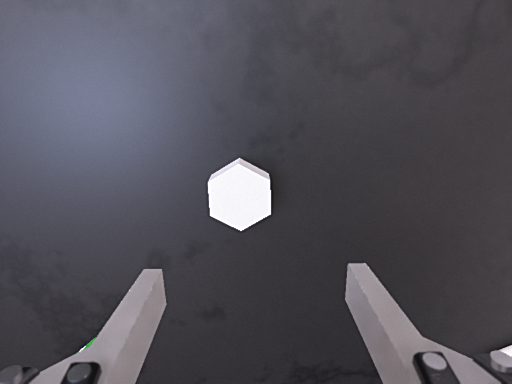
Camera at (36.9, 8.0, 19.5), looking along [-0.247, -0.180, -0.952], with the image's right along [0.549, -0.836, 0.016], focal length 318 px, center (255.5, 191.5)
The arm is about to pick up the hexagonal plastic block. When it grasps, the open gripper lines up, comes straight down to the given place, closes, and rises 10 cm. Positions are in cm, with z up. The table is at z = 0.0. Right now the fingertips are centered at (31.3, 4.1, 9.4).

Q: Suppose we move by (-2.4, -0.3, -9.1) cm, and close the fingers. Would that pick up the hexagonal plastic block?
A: No
